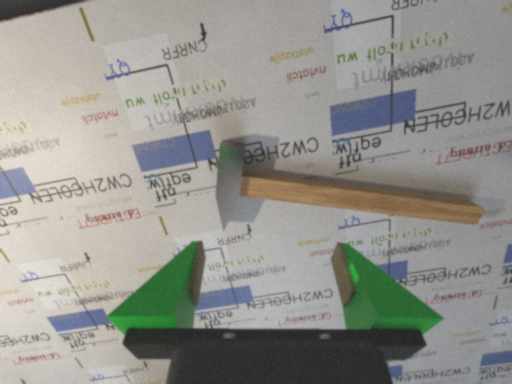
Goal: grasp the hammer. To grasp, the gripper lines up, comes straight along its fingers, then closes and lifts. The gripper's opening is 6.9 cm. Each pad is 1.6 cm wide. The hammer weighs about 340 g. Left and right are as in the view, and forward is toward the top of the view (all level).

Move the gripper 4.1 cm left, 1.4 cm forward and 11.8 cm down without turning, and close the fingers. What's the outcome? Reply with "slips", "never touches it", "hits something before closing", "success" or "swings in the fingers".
success
